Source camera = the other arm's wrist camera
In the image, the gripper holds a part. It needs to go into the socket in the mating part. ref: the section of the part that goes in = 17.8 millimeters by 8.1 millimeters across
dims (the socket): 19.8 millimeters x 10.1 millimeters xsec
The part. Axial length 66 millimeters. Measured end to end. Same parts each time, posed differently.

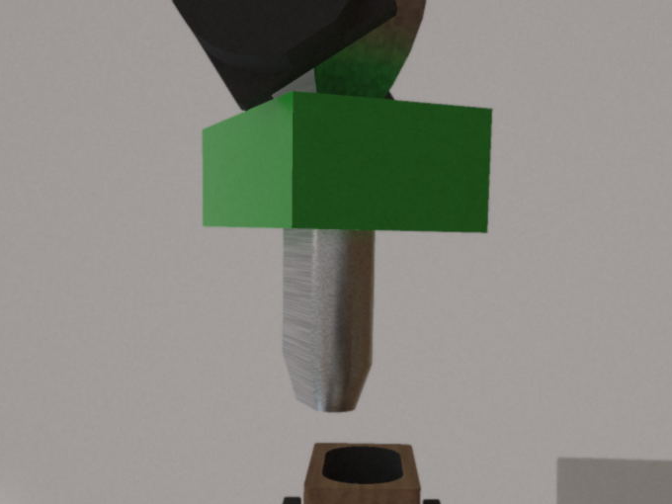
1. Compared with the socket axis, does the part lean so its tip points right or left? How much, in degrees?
0°
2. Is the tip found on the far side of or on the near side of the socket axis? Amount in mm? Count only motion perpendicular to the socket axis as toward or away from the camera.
near side, 0.1 mm
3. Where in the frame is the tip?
[325, 403]
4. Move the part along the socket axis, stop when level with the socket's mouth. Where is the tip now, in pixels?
[324, 463]
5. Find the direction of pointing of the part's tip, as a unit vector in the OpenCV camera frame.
[-0.02, 0.99, 0.14]

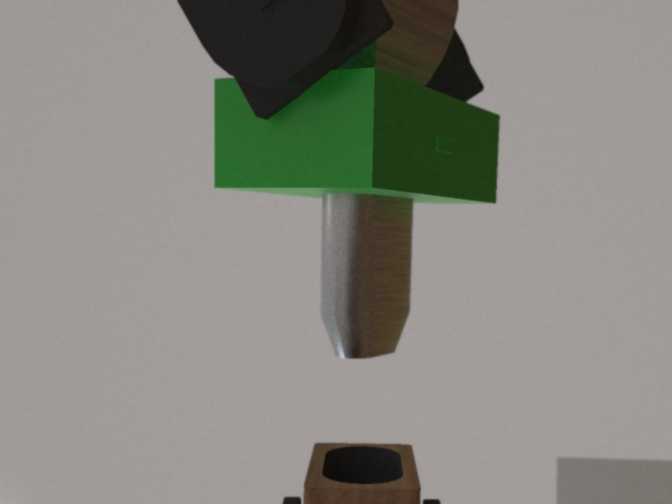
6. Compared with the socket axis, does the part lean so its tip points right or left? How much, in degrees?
0°
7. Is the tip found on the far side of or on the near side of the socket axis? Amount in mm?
far side, 13.5 mm
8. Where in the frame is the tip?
[365, 353]
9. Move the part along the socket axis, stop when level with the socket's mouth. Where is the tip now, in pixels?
[364, 440]
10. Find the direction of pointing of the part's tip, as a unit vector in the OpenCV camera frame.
[-0.03, 0.99, 0.14]

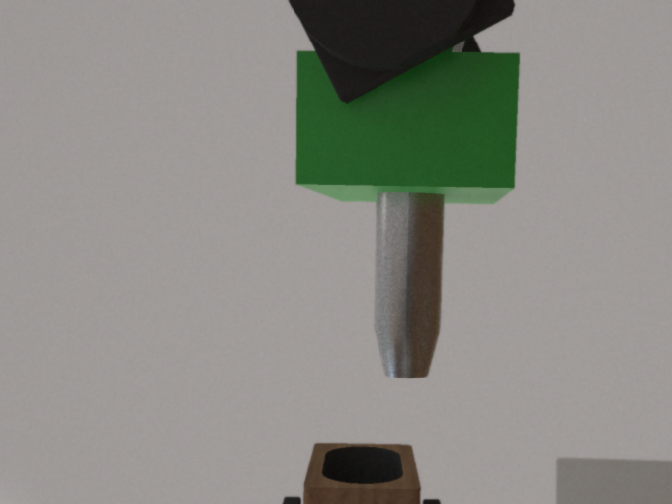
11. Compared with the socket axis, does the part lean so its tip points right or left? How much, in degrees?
0°
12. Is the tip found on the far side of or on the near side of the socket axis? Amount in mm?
near side, 0.1 mm
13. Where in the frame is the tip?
[407, 371]
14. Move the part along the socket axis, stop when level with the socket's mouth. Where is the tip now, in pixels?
[404, 464]
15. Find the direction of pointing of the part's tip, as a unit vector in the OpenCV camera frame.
[-0.02, 0.99, 0.13]

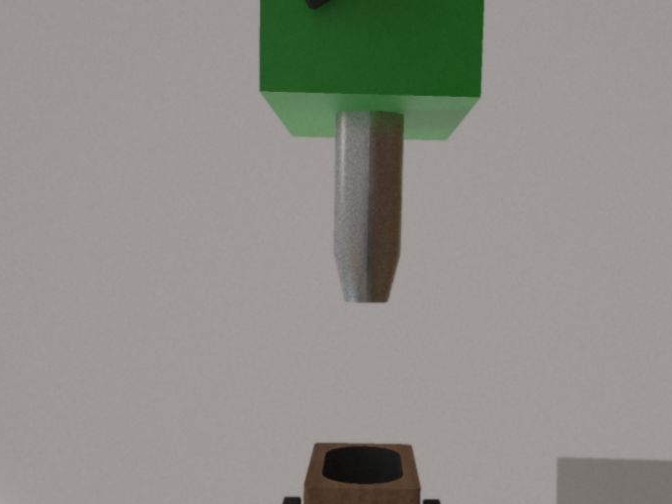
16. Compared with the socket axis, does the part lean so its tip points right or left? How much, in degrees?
0°
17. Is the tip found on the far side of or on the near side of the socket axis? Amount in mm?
0.0 mm
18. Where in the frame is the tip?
[366, 299]
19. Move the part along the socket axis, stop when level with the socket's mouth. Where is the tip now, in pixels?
[362, 463]
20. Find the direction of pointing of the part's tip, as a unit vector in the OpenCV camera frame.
[-0.02, 0.99, 0.13]

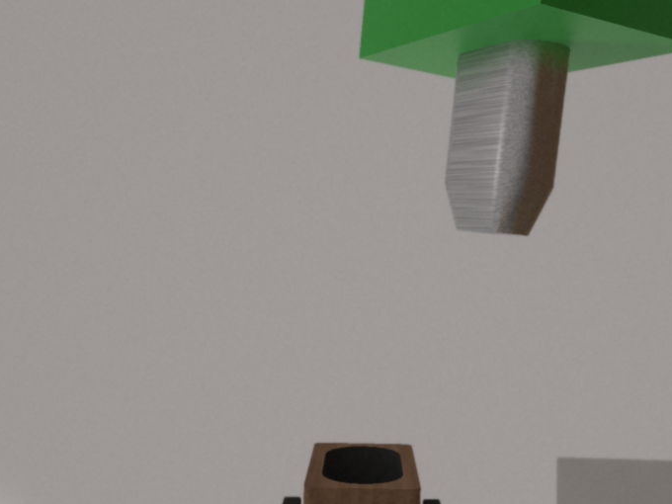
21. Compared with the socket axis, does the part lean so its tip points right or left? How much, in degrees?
left, 4°
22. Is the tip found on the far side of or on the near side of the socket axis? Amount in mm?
far side, 2.1 mm
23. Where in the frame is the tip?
[491, 233]
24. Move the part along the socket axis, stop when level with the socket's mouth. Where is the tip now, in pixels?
[482, 463]
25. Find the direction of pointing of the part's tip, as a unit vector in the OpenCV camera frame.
[-0.10, 0.99, 0.13]

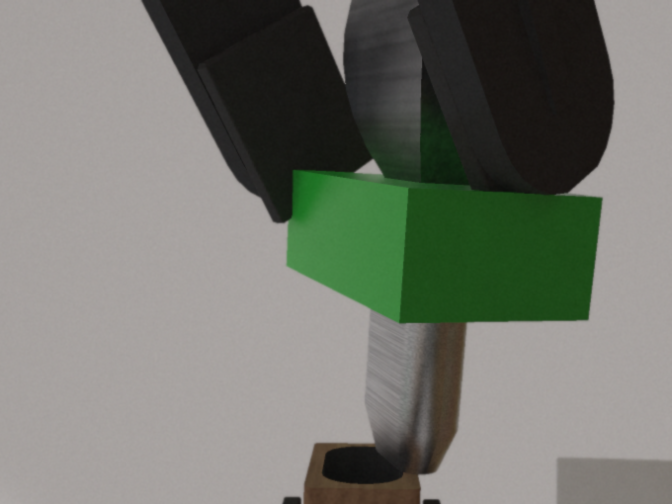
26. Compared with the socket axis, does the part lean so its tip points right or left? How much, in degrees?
left, 2°
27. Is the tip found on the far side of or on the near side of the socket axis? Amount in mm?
far side, 0.1 mm
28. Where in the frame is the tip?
[406, 458]
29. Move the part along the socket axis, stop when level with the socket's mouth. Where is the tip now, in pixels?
[406, 464]
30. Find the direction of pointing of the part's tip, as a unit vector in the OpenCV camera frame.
[-0.06, 0.97, 0.23]
